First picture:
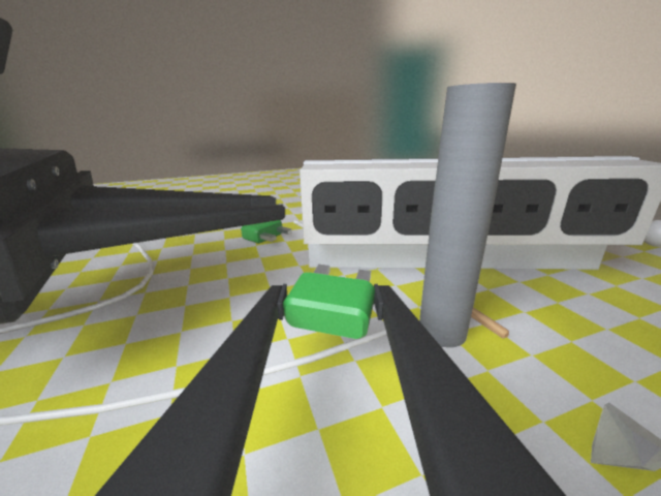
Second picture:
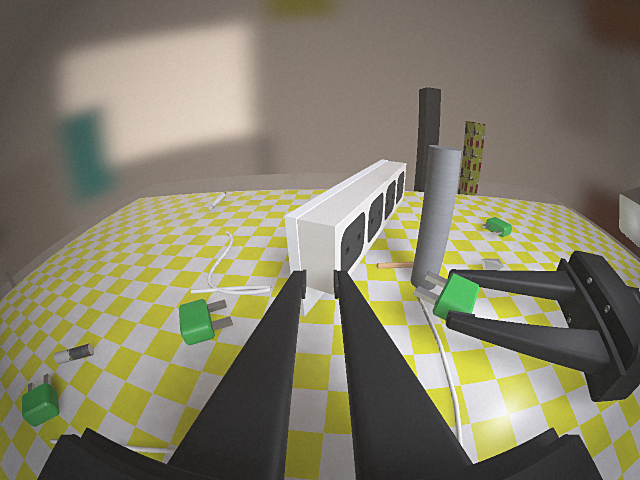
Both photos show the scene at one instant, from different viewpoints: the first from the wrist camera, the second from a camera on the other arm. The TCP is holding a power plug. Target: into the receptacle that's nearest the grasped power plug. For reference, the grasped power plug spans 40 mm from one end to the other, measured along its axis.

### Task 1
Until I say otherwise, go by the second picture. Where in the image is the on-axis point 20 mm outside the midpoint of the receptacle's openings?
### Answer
[381, 249]

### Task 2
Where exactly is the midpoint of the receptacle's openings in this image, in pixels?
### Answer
[354, 243]

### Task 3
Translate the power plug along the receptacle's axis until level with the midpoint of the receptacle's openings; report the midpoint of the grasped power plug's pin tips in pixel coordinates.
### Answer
[352, 265]

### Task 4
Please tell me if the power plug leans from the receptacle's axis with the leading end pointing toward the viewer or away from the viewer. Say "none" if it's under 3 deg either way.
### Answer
Away

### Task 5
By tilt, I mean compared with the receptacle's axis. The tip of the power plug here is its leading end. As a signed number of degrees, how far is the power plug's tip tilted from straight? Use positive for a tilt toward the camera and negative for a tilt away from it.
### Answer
-7°

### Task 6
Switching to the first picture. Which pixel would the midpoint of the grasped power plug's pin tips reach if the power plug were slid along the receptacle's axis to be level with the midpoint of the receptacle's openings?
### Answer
[345, 234]

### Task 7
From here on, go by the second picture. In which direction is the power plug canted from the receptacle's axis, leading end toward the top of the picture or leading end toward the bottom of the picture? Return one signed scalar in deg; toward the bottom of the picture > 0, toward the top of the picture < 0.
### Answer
-11

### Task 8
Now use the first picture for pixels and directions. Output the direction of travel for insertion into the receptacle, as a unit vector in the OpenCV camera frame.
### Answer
[0.06, -0.40, 0.91]

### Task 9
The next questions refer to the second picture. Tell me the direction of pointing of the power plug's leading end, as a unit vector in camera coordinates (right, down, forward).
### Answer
[-0.76, -0.37, 0.54]

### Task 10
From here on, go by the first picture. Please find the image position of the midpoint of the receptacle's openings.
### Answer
[346, 209]

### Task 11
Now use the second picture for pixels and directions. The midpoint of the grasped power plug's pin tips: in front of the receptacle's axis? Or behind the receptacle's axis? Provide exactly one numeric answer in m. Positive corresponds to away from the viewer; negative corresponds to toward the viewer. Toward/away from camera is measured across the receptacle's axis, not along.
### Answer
0.0090

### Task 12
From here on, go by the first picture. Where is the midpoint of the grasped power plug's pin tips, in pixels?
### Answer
[344, 270]

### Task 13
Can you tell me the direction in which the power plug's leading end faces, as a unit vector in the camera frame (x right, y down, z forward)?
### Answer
[0.26, -0.48, 0.84]

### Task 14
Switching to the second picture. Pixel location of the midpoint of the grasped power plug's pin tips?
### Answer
[421, 282]

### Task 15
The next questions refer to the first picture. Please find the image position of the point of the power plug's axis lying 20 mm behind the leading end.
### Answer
[335, 292]

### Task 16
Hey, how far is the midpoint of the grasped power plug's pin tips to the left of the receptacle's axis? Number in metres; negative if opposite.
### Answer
0.0003
